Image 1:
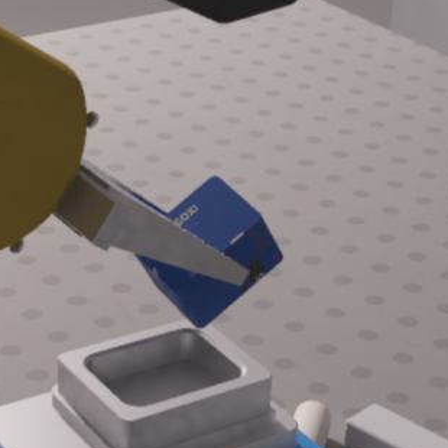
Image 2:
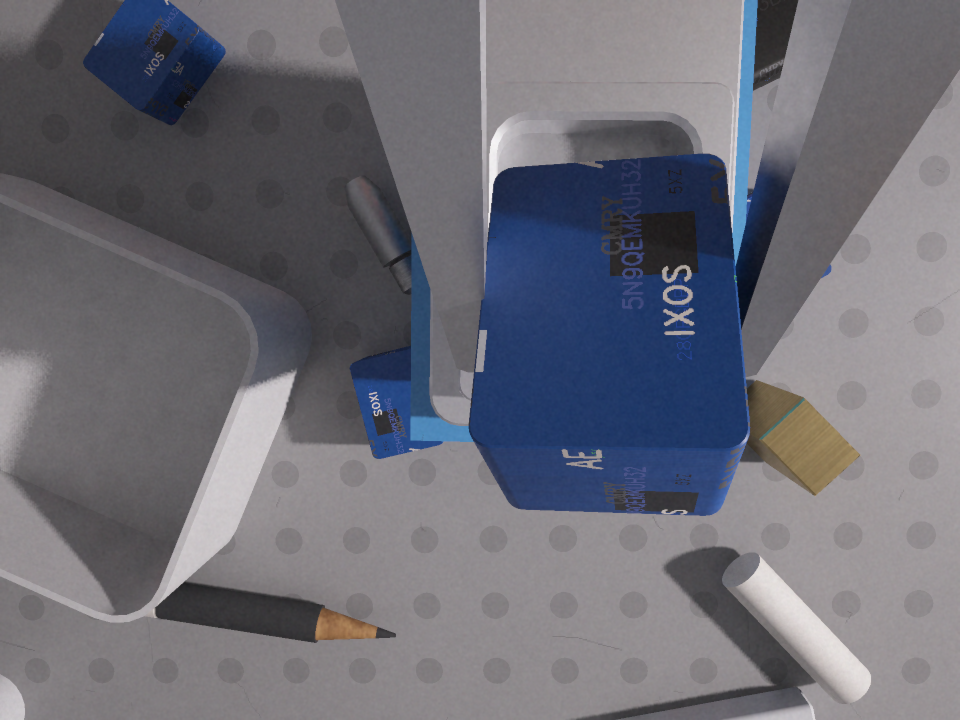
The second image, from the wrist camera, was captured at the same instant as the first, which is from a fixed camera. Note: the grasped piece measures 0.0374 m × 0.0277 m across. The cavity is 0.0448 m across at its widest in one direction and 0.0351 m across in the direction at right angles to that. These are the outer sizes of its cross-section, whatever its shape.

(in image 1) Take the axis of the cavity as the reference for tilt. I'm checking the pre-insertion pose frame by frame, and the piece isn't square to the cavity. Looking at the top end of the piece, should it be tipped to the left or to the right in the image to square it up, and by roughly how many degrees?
To the right, about 21.3°

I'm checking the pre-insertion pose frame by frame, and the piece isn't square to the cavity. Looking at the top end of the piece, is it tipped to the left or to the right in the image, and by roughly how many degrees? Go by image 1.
To the left, about 21.3°

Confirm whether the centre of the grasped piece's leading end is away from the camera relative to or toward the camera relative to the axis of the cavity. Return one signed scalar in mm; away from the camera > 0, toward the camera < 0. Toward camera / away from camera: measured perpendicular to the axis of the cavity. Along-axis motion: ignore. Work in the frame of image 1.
+11

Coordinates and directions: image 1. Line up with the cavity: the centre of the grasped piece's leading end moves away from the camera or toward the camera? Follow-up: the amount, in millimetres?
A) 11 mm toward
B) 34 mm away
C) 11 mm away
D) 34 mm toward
A

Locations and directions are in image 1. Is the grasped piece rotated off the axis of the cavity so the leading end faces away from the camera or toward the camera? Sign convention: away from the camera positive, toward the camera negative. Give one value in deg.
+27.7

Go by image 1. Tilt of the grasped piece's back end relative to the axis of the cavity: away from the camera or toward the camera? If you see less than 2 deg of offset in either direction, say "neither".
Toward

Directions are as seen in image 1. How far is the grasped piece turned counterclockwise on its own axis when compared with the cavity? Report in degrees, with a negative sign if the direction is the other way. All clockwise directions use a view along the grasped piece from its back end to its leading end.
0.0

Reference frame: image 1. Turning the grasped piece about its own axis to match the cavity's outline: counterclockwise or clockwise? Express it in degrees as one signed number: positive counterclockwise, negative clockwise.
0.0
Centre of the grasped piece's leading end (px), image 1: (219, 271)
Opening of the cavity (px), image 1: (164, 365)
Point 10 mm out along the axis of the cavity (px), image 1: (165, 339)
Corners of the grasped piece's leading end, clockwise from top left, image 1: (153, 285), (238, 214), (286, 257), (200, 332)
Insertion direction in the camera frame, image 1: [-0.05, 0.90, 0.44]
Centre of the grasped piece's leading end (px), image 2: (611, 380)
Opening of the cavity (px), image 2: (592, 246)
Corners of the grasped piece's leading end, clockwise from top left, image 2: (521, 272), (707, 265), (725, 517), (504, 509)
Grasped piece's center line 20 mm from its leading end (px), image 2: (605, 305)
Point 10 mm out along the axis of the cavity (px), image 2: (599, 243)
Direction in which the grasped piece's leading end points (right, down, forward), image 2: [0.20, 0.46, 0.87]
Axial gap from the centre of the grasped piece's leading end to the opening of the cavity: 30 mm
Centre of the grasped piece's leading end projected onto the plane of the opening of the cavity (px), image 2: (588, 359)
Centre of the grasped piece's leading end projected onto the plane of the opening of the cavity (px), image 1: (216, 350)
